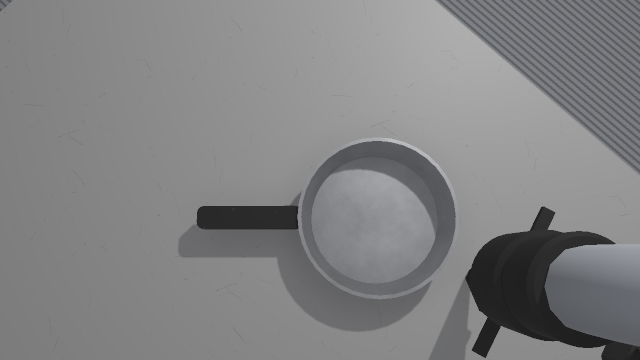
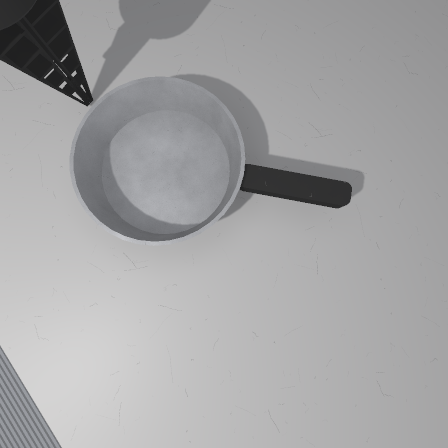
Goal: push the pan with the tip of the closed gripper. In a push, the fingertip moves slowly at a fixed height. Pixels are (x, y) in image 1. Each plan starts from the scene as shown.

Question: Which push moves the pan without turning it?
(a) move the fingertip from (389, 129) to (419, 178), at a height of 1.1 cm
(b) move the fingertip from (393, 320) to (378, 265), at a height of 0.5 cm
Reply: (b)

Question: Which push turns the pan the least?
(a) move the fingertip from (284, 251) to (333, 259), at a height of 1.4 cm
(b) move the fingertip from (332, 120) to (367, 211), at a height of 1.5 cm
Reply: (b)

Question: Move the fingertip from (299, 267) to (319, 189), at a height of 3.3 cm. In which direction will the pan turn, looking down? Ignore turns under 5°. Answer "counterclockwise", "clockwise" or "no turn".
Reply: clockwise
